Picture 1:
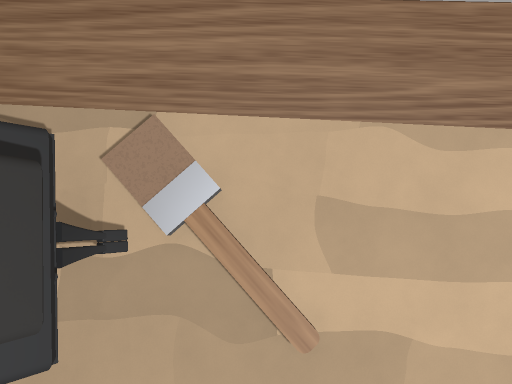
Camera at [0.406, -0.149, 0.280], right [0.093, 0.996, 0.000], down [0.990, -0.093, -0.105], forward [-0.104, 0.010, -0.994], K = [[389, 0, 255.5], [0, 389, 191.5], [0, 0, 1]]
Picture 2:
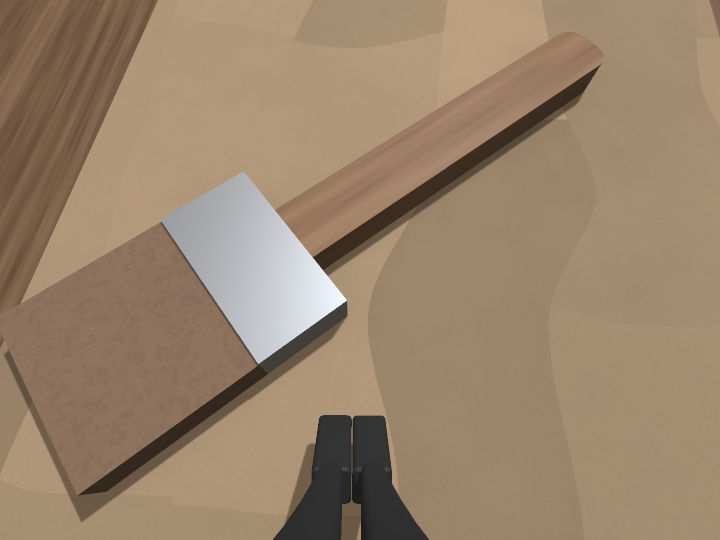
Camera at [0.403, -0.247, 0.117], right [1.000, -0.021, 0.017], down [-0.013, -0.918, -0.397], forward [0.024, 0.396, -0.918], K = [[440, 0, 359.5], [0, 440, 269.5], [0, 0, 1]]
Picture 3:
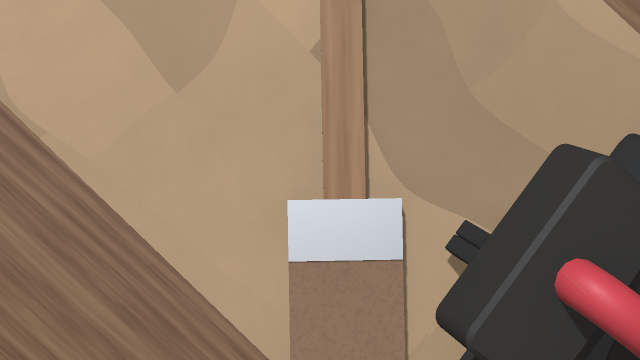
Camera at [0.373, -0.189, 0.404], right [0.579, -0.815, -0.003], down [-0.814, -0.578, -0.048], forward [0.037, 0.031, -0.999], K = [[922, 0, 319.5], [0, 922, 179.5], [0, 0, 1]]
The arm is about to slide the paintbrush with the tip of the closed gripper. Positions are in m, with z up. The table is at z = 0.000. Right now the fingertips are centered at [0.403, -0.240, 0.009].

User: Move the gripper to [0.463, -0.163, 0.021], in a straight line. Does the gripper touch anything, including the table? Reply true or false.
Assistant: false
